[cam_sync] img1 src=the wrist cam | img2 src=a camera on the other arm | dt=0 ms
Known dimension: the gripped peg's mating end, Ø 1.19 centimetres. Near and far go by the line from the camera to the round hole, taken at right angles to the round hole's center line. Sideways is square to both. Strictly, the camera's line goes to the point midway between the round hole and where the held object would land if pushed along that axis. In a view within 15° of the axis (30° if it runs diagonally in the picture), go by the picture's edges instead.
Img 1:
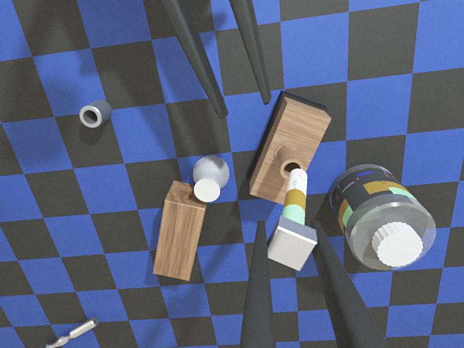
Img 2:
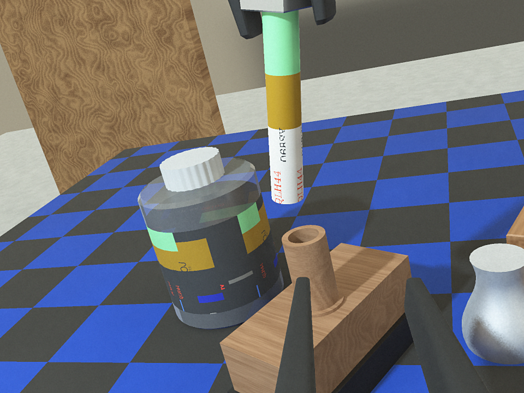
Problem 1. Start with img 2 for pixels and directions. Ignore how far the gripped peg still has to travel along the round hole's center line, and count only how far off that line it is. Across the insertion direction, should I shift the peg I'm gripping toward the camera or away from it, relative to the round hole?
I should shift it away from the camera.
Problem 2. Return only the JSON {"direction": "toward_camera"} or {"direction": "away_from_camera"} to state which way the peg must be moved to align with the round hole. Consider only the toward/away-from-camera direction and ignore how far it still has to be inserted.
{"direction": "away_from_camera"}
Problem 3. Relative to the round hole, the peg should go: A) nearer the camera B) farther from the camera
B
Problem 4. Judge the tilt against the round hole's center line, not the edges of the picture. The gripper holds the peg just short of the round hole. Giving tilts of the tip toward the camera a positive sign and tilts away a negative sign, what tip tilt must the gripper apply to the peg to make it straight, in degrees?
+4.3°
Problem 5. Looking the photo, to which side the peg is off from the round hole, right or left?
Left
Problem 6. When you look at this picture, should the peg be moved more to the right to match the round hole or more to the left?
right
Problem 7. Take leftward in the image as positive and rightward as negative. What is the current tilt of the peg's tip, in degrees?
9.8°
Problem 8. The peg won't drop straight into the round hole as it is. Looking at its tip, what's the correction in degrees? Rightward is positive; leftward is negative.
+9.8°
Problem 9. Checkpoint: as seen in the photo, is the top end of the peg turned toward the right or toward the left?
right
